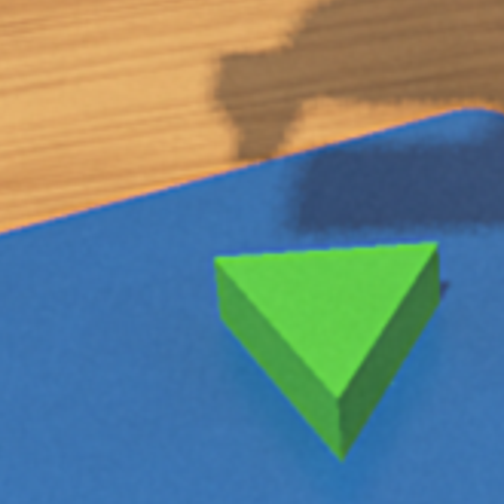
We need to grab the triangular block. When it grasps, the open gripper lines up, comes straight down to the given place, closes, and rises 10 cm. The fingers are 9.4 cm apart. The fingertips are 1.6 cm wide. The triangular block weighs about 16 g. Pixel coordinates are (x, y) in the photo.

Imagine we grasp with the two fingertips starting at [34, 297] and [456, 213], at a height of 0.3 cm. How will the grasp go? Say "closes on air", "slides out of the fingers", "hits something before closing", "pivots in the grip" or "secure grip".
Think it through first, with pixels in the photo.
Way in: clear.
Between the pads: nothing. They close 1.0 cm to the side of it.
Answer: closes on air
